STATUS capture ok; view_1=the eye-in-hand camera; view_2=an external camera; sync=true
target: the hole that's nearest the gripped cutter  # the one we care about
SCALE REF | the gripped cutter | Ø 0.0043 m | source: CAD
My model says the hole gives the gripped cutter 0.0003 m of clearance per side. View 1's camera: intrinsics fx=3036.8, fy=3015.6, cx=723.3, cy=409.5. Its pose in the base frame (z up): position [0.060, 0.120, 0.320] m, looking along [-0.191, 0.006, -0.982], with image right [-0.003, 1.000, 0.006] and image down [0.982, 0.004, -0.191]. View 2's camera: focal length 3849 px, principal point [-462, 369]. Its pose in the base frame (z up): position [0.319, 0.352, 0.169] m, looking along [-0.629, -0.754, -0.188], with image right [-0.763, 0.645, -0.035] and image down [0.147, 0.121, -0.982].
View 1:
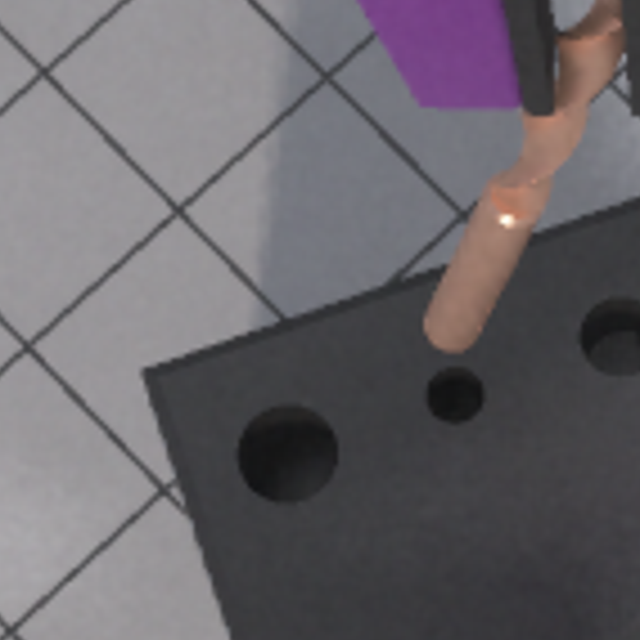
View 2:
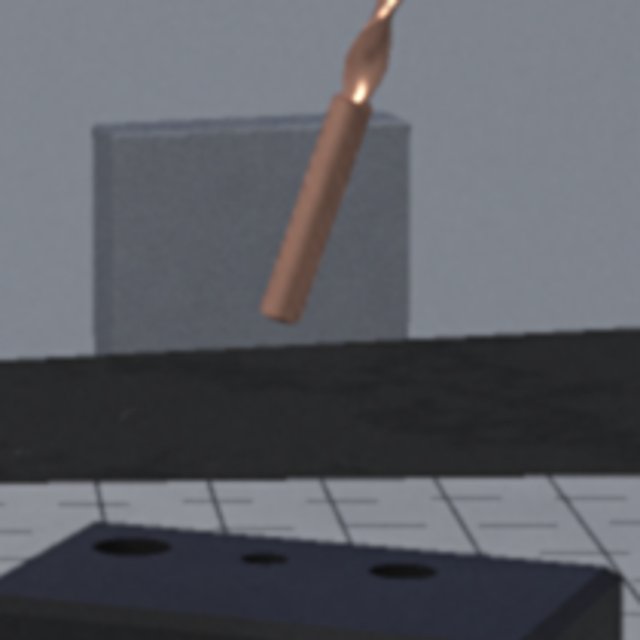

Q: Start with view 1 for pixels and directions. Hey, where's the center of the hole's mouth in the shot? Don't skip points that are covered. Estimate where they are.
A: [455, 395]
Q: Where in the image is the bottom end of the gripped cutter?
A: [450, 327]
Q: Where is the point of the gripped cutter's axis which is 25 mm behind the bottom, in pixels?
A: [518, 189]
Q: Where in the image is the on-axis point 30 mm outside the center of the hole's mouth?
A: [422, 316]
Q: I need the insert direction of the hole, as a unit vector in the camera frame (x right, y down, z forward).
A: [-0.01, 0.19, 0.98]
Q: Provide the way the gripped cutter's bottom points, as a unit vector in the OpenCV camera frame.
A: [-0.27, 0.35, 0.90]
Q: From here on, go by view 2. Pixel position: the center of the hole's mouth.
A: [264, 559]
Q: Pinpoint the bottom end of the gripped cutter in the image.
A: [279, 318]
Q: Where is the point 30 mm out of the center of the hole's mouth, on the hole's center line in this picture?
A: [265, 276]
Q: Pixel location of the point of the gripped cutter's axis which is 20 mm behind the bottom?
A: [341, 135]
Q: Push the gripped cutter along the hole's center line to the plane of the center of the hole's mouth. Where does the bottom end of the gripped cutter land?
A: [278, 561]
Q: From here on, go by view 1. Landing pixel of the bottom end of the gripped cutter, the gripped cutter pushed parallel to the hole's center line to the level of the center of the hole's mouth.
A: [476, 394]
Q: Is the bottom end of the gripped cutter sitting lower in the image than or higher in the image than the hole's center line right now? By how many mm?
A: 0 mm
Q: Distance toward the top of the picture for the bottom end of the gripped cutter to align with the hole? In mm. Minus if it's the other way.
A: 0
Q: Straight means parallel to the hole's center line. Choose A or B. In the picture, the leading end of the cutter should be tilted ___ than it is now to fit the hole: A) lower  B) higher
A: B
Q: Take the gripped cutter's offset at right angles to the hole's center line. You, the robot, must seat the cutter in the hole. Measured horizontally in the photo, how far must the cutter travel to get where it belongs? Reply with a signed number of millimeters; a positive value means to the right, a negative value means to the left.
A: -2 mm
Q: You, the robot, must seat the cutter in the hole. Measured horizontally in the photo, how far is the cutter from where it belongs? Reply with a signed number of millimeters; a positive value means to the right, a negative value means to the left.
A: +2 mm
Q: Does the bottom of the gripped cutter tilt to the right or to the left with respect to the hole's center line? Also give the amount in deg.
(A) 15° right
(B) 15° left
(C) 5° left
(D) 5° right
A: B
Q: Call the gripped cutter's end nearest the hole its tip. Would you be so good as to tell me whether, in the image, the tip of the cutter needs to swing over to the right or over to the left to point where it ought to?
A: It needs to swing 15° over to the right.
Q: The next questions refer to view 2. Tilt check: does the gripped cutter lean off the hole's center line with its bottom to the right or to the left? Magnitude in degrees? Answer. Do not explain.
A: 18° left
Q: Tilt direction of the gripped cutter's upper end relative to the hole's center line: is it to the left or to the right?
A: right
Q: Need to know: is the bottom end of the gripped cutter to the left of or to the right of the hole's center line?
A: right
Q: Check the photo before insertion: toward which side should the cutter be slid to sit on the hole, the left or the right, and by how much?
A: The left, 1 mm
